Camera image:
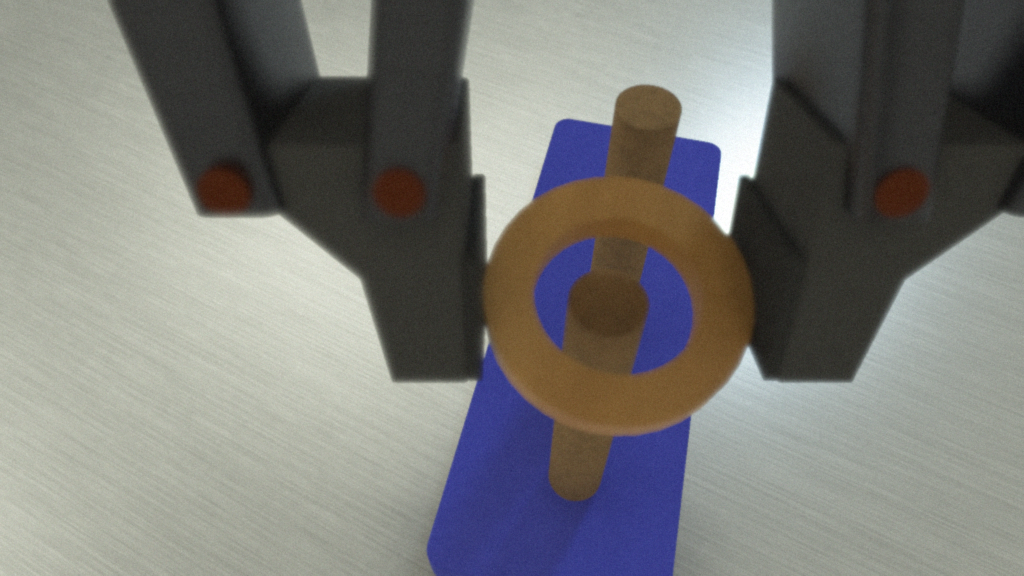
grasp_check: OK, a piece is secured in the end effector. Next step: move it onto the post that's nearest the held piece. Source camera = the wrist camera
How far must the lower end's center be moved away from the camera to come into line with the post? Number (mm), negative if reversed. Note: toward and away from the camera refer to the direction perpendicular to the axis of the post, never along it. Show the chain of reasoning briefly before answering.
Lower end at (612, 308), post at (608, 301)
Gap along the axis ≈ 3.2 mm
Pushed straight on, it lands at (609, 322)
Its miss has a component of 20.5 px nearer to the camera
Scale that way ≈ 6.82 px/mm
Offset = 20.5 / 6.82 = 3.0 mm
Final answer: 3.0

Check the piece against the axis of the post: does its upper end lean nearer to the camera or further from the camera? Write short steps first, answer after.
If it were straight, the piece would be seen about 34° from end-on
It's seen about 23° from end-on
Its upper end leans 34 - 23 = 11° nearer to the camera, so its lower end points further from the camera
Final answer: nearer

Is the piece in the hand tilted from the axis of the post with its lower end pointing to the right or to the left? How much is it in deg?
3 degrees left

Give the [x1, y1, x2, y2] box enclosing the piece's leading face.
[485, 197, 740, 435]

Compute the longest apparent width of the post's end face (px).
82

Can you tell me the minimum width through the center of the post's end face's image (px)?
67

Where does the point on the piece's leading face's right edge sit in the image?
(740, 336)

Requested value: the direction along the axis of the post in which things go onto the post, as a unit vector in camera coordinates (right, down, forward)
[0.00, 0.57, 0.82]

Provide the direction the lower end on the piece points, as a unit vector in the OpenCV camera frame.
[-0.01, 0.39, 0.92]

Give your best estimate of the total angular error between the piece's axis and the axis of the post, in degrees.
12
